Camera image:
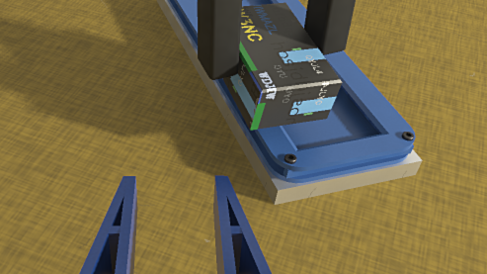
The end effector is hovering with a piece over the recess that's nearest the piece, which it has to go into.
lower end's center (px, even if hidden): (263, 82)
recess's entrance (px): (309, 97)
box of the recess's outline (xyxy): [243, 54, 382, 147]
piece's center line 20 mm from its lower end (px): (274, 45)
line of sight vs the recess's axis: 54.4°
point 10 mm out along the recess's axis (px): (314, 78)
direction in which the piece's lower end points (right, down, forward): [-0.11, 0.63, 0.76]
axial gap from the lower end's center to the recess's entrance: 7.3 mm
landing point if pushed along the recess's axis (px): (260, 96)
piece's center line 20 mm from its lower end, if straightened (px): (270, 43)

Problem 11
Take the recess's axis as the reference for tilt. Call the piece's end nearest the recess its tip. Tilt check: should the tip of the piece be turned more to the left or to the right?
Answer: right

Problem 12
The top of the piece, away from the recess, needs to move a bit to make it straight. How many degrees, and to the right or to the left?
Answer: 4.4° to the left

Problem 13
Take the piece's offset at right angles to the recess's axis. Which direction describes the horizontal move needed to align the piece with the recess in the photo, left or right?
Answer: Right

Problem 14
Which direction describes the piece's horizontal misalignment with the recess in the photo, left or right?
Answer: Left

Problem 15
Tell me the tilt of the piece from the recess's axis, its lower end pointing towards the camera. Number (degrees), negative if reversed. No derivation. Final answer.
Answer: -3.2

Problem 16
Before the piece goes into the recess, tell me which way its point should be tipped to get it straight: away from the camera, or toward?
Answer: Toward

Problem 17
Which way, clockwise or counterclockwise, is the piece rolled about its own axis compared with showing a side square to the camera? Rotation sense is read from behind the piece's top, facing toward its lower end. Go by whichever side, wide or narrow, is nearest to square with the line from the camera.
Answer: counterclockwise

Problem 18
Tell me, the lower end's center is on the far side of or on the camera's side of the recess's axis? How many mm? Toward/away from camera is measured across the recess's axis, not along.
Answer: camera's side, 6.7 mm

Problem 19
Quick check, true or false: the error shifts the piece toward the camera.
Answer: True
